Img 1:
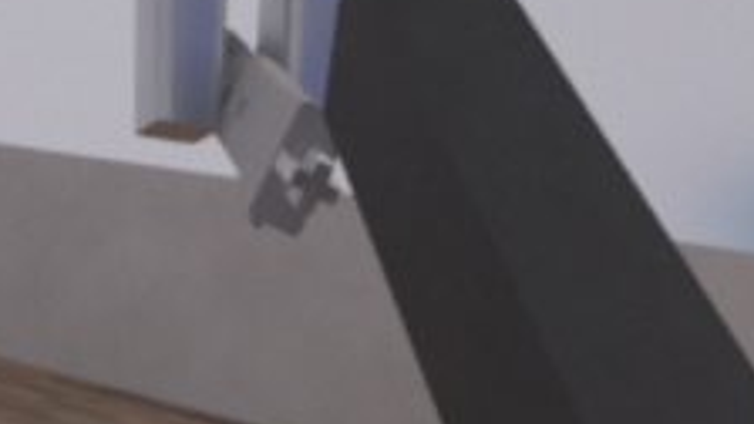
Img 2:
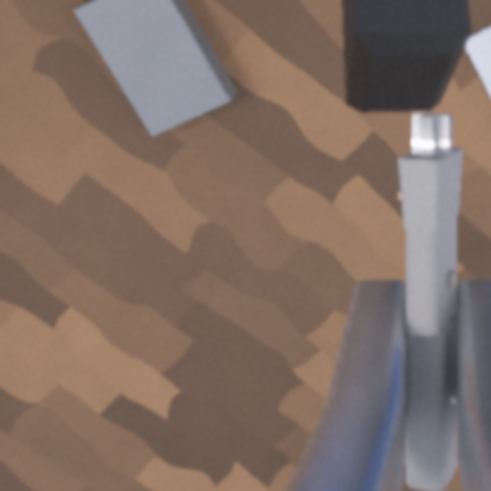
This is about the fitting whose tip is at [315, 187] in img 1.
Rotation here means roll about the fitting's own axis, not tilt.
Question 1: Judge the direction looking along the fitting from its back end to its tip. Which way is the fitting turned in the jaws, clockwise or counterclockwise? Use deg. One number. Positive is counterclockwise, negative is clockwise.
18

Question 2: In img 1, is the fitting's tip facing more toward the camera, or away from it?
toward
